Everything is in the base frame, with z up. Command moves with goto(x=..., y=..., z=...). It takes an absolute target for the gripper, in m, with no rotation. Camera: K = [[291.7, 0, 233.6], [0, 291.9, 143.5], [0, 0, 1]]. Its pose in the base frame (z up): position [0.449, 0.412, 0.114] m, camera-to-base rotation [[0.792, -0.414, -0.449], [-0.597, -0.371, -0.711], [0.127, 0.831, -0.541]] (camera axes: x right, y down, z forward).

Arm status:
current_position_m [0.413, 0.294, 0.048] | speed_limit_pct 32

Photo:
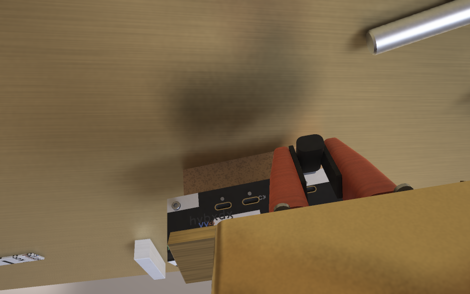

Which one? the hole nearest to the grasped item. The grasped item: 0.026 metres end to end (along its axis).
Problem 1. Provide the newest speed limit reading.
32%

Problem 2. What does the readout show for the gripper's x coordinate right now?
0.413 m

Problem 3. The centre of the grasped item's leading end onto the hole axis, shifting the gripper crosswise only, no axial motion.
goto(x=0.413, y=0.294, z=0.051)
